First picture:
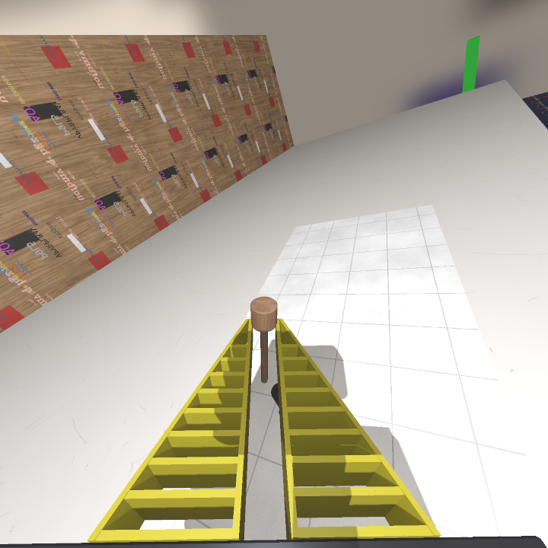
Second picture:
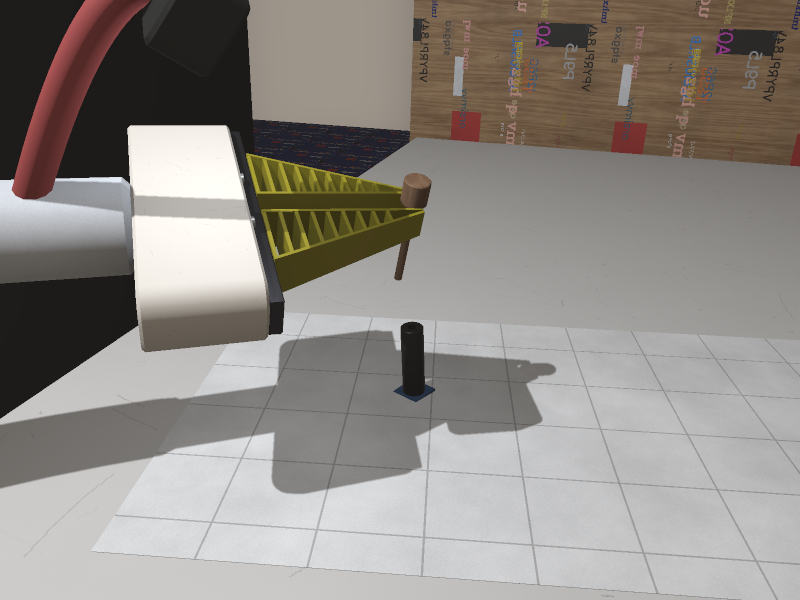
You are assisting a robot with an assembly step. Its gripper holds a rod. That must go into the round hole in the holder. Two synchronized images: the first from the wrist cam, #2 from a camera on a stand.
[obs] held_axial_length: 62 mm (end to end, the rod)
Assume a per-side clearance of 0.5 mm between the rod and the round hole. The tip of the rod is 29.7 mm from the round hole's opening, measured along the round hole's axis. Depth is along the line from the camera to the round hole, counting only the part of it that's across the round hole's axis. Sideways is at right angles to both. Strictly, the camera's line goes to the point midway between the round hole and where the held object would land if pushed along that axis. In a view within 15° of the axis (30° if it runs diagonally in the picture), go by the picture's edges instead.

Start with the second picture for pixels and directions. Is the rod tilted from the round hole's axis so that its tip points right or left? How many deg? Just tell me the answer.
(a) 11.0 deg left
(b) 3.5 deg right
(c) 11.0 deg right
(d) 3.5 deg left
a
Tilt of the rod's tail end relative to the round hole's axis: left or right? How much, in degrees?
11.0 deg right
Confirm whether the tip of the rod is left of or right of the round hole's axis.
left
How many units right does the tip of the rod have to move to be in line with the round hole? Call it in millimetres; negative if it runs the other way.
+6.6
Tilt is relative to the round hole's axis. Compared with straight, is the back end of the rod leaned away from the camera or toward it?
Toward the camera
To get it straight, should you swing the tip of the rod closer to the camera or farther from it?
closer
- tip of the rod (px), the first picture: (264, 380)
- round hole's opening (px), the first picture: (279, 391)
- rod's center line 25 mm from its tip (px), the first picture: (264, 354)
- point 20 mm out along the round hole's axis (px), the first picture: (271, 377)
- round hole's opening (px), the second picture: (411, 327)
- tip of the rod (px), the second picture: (397, 278)
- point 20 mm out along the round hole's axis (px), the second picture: (410, 294)
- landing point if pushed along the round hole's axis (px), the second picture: (399, 327)
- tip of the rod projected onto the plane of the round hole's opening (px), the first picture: (276, 400)
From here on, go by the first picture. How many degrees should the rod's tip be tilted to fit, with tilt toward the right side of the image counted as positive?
17.9°
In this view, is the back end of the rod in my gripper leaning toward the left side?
No
